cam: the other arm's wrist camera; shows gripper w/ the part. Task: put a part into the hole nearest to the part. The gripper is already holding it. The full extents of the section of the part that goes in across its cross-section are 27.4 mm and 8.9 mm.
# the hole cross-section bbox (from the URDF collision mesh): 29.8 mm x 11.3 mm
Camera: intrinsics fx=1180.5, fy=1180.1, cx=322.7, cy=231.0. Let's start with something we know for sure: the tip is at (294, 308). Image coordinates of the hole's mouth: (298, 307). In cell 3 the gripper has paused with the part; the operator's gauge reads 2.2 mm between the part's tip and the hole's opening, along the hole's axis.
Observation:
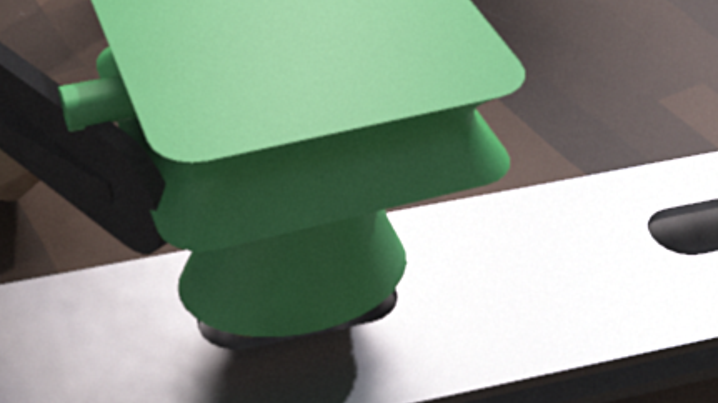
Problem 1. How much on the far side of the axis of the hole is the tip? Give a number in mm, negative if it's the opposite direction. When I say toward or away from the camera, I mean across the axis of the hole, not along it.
-2.2
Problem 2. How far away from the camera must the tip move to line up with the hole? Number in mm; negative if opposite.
2.2
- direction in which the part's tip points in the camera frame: [-0.02, 0.72, 0.69]
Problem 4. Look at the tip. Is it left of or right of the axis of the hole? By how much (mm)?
left, 0.7 mm
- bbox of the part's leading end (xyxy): [225, 281, 361, 336]
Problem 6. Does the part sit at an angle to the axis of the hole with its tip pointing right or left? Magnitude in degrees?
0.0°
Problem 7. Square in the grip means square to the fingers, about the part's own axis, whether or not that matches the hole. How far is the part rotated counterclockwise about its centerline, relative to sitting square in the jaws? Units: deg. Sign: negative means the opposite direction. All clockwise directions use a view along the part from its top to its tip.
-25.6
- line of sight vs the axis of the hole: 42.4°
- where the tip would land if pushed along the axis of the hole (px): (294, 318)
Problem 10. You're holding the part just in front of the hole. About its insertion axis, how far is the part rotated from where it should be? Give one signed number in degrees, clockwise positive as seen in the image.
-4.1°
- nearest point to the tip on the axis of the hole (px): (298, 297)
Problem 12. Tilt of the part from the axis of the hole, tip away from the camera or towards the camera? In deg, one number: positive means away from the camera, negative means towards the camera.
0.0
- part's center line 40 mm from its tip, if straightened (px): (294, 80)
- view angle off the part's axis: 42.3°
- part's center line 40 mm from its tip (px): (294, 80)
